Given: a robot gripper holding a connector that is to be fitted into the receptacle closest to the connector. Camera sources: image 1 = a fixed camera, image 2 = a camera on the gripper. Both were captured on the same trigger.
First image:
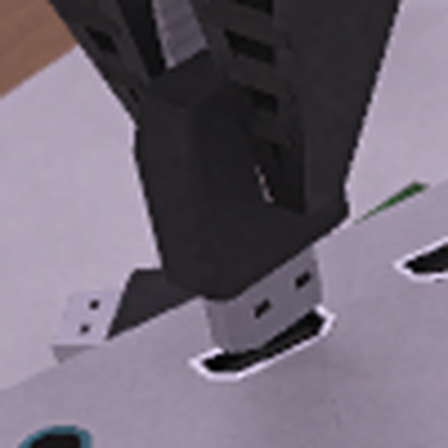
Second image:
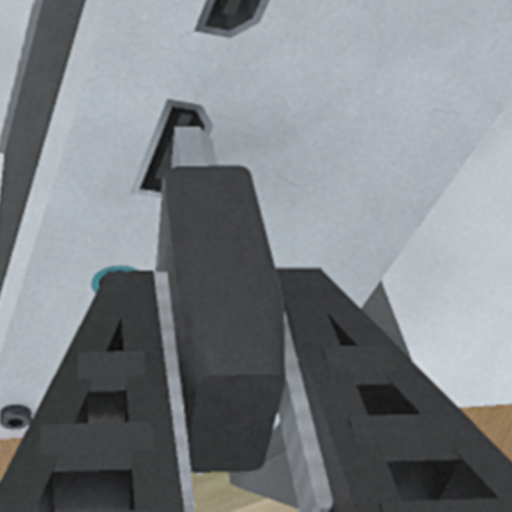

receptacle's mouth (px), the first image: [267, 344]
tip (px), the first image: [275, 321]
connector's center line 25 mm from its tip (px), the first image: [229, 115]
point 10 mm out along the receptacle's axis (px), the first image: [250, 266]
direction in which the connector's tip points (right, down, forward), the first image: [0.07, 0.74, 0.67]
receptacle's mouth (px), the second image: [173, 152]
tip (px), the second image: [189, 168]
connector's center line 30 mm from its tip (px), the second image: [231, 416]
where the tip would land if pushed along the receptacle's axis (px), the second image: [186, 149]
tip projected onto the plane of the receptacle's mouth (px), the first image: [281, 346]
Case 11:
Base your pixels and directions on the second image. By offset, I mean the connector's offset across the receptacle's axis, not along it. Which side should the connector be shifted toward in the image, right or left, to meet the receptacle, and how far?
Left, 1.6 mm
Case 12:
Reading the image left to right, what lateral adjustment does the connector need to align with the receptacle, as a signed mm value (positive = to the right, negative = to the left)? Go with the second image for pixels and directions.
-1.6 mm
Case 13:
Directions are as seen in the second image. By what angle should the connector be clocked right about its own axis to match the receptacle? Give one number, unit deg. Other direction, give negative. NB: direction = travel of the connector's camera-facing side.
14
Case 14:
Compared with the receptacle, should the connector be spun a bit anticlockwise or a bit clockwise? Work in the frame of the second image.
clockwise
